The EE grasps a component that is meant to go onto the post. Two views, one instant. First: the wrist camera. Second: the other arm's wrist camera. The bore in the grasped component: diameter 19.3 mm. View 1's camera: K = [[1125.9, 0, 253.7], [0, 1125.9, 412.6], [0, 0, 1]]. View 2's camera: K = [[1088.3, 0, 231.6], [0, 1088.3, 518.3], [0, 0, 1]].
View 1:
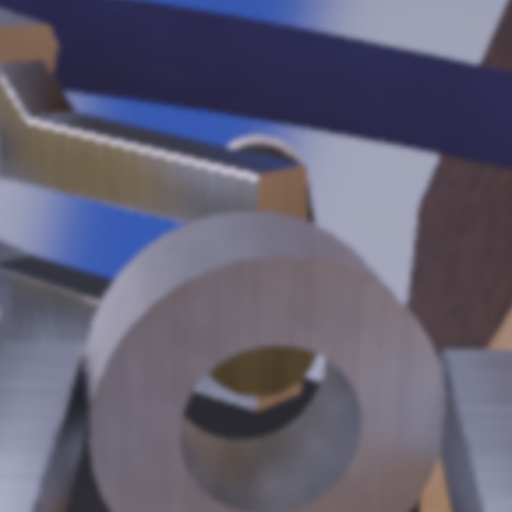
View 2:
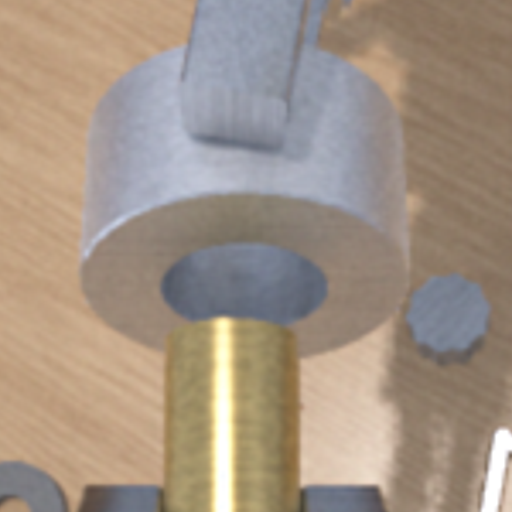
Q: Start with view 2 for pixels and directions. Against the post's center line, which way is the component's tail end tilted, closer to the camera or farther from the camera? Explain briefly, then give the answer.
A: Leading end at (244, 290)
10 mm back along its center line: (244, 216)
If it were straight, that would be at (244, 209)
The difference has a component of 6.0 px farther from the camera
At about 3.79 px/mm, that's 6.0 / 3.79 = 1.6 mm
Its tail end leans asin(1.6 / 10) = 9° that way, so its leading end points closer to the camera
Answer: Farther
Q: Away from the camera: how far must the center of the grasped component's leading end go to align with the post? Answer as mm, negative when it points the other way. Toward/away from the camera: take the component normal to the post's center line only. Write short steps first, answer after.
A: View 2: leading end at (244, 290), post at (232, 342)
View 1: leading end at (245, 366), post at (257, 339)
Let g be the gap along the axis, d the offset away from view 2's camera, and s the offset to the right in view 2
s ≈ 1.4 mm
In view 2 it looks 5.8 mm out along the axis: 0.95 g - 0.32 d = 5.8
In view 1 it looks -1.5 mm across the axis (right is positive): 1.0 d - 0.02 s = -1.5
Solving: g = 5.6 mm, d = -1.5 mm
Answer: 1.5
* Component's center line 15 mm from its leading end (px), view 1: (265, 417)
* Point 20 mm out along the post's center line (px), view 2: (232, 180)
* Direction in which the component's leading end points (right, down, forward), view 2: [-0.01, 0.95, -0.32]
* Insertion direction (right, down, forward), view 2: [0.00, 0.99, -0.17]
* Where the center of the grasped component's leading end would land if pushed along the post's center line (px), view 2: (244, 337)
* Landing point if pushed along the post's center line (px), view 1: (245, 350)
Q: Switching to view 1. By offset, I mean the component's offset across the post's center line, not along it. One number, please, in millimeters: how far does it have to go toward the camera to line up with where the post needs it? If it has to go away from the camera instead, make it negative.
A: +1.4 mm
